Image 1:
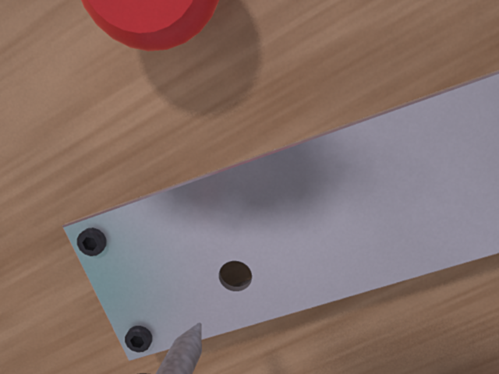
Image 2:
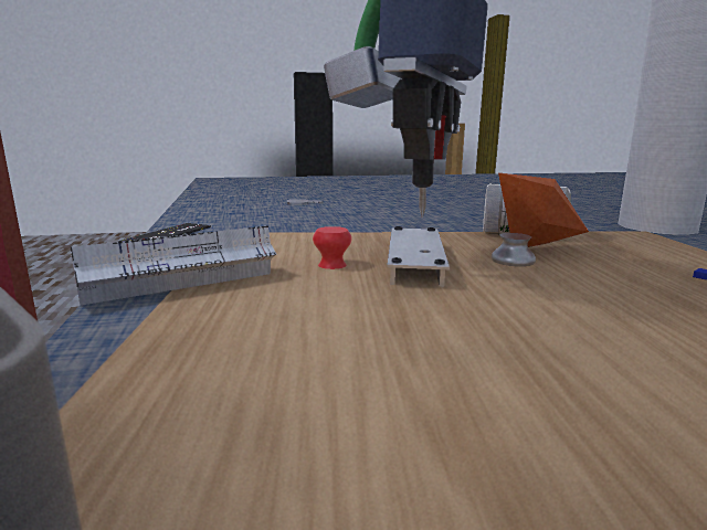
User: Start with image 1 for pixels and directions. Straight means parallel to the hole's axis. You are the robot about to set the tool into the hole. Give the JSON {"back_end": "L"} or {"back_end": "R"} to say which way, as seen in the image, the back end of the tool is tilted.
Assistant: {"back_end": "L"}

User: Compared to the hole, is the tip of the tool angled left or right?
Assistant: Right.

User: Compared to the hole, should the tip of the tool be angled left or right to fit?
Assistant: Left.

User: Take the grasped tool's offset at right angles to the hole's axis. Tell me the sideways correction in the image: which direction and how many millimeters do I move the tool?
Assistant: Right, 4.2 mm

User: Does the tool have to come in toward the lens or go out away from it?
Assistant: out

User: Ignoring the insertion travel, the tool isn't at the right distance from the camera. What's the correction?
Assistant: Move it farther from the camera.

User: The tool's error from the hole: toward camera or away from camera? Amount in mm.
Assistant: Toward camera, 0.8 mm.
